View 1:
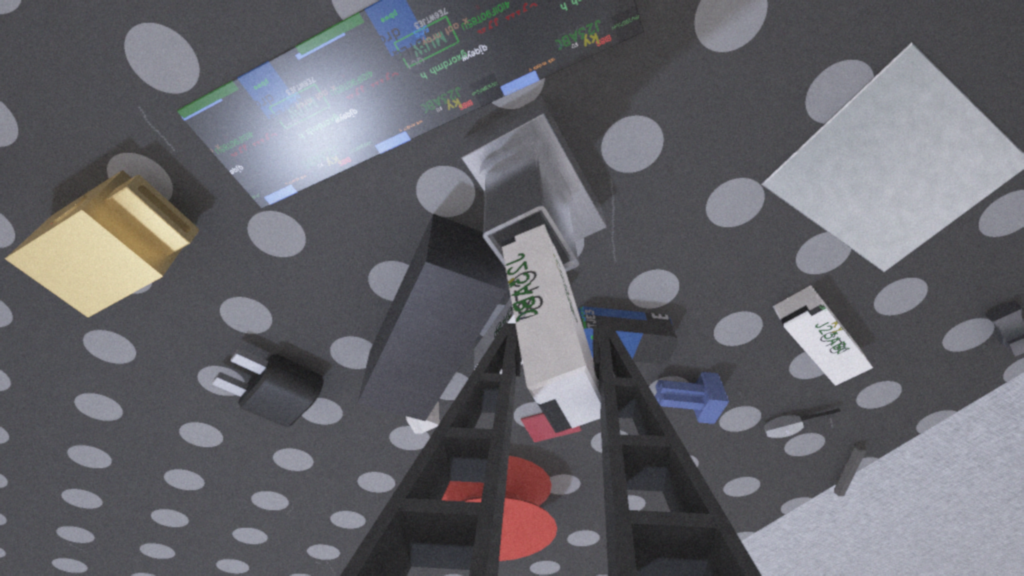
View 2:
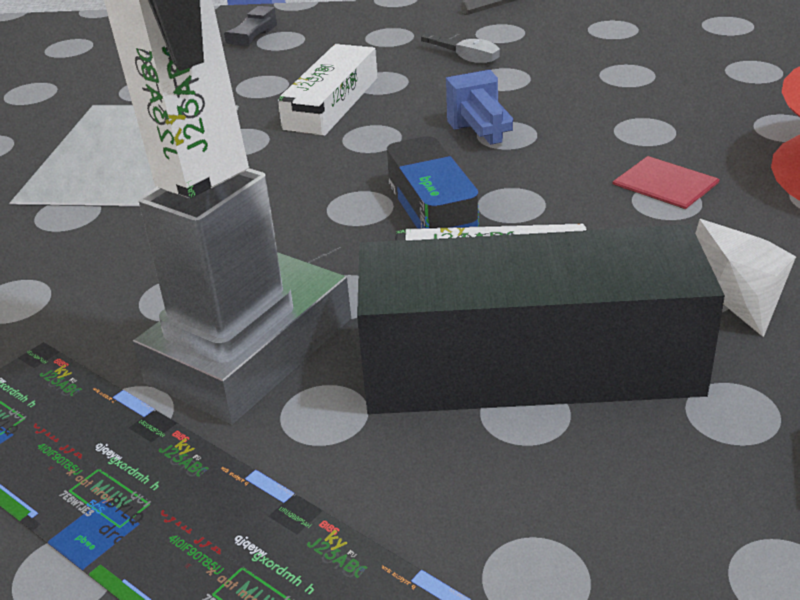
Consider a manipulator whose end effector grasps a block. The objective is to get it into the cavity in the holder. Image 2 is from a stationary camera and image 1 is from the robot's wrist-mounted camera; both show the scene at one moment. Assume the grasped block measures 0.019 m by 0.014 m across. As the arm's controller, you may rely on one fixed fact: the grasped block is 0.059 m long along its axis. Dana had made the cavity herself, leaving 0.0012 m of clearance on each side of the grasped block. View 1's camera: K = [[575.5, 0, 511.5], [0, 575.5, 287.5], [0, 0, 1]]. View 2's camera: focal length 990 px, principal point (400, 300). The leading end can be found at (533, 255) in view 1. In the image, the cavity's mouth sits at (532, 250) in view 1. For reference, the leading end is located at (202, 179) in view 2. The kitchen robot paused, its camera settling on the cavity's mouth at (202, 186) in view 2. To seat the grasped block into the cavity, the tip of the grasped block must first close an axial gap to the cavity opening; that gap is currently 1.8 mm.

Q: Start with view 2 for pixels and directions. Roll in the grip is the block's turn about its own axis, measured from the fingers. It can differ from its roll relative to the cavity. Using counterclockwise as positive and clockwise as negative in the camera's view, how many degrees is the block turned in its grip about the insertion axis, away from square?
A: +20°
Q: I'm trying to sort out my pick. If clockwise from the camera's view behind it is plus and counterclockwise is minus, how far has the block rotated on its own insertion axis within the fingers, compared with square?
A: -20°
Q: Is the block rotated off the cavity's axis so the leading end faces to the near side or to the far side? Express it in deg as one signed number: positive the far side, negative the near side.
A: -5
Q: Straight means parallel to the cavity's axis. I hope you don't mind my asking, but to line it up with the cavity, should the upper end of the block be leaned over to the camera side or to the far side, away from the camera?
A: Camera side
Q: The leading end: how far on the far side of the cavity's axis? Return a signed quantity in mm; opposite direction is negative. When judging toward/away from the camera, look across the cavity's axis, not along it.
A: 0
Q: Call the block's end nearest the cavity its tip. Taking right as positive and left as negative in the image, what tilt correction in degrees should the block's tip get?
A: -2°
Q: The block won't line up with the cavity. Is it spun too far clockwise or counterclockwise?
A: It's spun 7° too far clockwise.
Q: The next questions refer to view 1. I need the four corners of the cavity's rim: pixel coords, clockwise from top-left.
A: (491, 236), (539, 213), (570, 263), (525, 283)
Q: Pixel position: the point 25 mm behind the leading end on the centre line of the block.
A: (546, 307)
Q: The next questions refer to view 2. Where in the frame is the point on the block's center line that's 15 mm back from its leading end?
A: (189, 123)
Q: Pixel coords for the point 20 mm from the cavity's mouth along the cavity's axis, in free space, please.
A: (187, 113)
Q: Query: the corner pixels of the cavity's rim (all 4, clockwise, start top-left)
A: (148, 198), (207, 161), (255, 176), (196, 214)
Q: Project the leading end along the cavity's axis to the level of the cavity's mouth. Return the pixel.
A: (204, 185)
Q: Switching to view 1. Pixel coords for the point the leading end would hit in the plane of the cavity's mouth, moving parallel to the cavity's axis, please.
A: (533, 251)
